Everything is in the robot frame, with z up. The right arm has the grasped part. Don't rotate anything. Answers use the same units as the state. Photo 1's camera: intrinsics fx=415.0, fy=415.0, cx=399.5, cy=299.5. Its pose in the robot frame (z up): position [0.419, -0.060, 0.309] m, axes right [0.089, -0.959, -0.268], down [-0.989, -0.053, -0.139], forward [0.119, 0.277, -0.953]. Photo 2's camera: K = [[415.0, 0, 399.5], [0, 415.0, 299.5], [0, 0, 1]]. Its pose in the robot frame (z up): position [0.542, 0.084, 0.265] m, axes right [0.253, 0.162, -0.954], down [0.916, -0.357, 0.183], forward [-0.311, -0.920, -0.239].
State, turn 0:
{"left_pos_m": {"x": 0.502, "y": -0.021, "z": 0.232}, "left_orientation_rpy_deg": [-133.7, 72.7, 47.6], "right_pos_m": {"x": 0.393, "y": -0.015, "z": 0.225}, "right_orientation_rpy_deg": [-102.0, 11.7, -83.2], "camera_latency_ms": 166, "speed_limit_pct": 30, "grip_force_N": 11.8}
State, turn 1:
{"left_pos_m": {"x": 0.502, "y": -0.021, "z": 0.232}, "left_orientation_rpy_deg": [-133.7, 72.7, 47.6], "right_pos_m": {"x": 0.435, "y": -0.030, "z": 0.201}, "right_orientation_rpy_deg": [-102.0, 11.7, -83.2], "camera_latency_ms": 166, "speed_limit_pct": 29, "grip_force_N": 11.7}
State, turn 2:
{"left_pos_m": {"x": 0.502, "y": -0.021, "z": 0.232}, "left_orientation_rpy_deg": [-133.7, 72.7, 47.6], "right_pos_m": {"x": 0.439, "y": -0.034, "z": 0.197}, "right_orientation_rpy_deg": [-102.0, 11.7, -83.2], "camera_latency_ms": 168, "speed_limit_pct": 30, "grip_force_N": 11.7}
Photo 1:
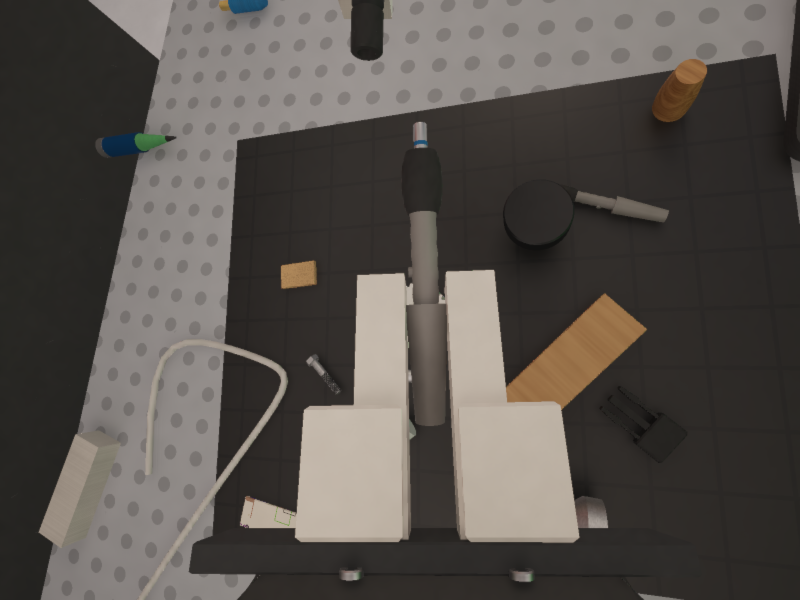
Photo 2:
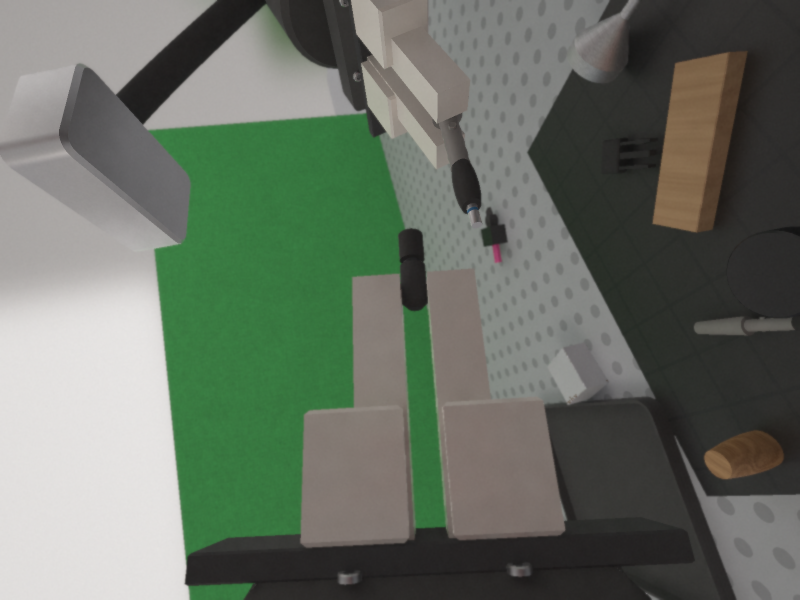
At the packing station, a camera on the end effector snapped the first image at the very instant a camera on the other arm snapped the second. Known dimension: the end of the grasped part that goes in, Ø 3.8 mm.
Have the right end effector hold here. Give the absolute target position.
{"x": 0.439, "y": -0.034, "z": 0.197}
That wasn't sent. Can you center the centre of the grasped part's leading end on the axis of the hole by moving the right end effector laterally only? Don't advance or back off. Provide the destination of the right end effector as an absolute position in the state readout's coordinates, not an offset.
{"x": 0.434, "y": -0.027, "z": 0.221}
